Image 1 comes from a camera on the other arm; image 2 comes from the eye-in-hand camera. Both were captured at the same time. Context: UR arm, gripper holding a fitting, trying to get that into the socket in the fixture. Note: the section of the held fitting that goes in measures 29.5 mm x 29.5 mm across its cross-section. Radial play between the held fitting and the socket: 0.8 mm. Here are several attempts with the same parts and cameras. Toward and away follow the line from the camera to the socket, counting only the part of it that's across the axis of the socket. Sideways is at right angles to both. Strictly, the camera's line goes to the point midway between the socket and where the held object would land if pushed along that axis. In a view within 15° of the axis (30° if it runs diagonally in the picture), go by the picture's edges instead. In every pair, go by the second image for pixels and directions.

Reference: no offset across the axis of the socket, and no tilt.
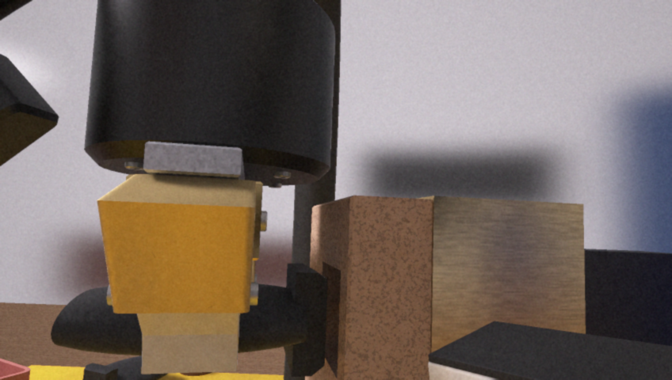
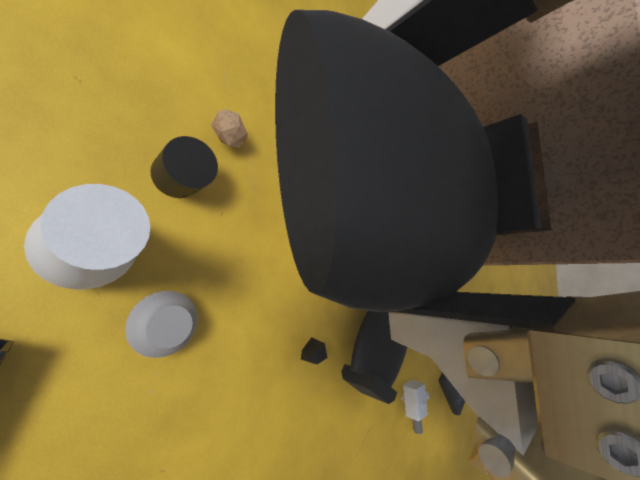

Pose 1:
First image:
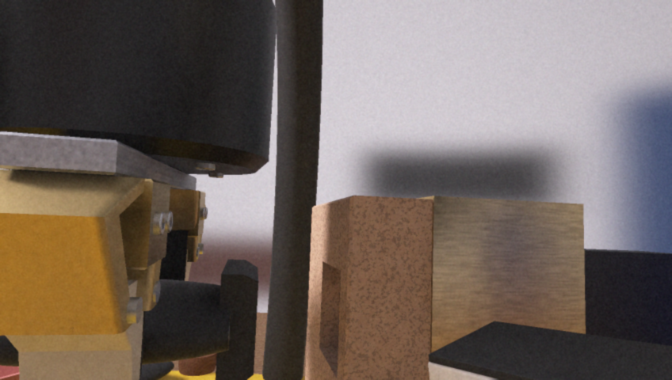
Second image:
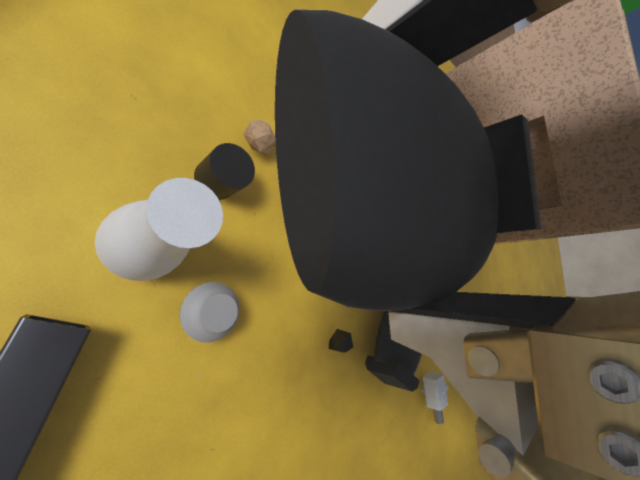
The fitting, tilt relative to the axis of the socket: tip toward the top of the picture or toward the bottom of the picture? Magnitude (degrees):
0°

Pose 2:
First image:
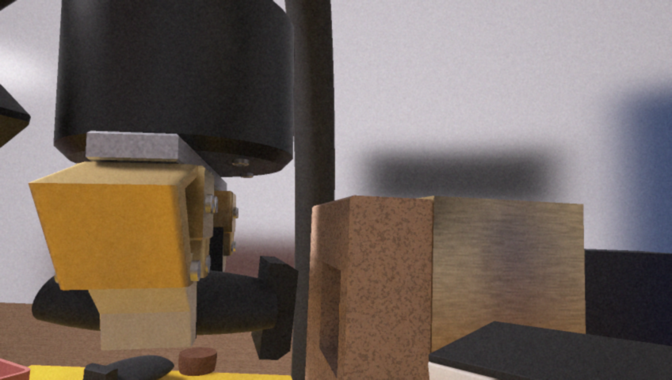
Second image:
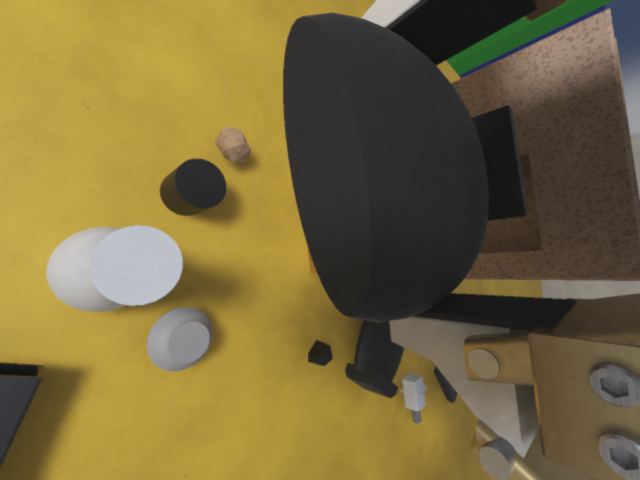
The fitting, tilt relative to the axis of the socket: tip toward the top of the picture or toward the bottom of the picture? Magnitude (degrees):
3° up

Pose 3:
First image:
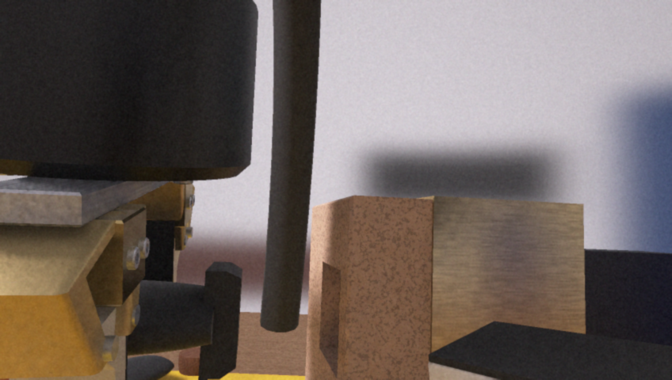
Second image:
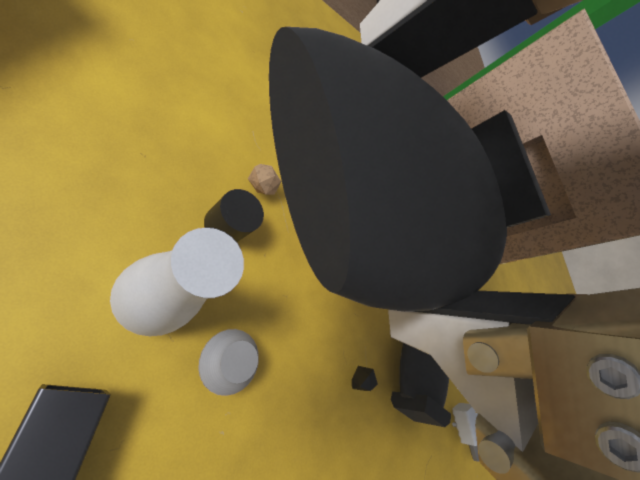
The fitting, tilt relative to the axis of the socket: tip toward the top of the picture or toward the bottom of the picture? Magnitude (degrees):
0°

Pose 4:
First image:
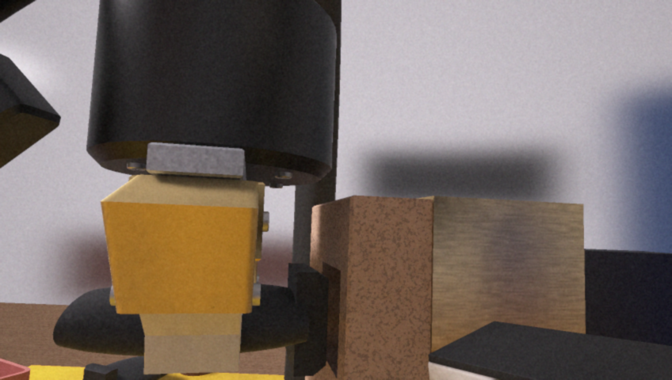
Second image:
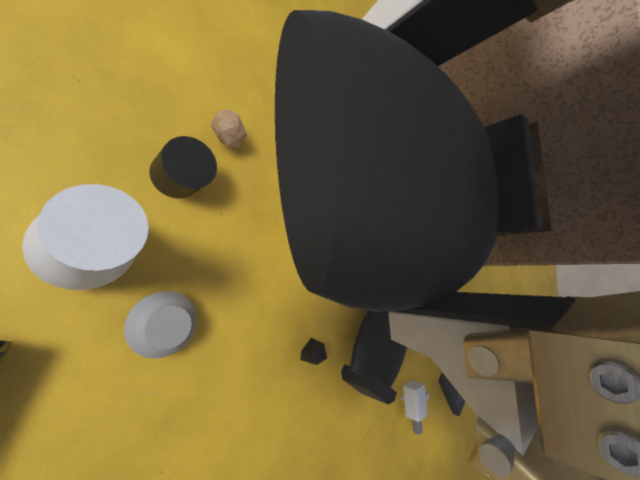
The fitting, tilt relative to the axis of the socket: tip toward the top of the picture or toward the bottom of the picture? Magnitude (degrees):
0°
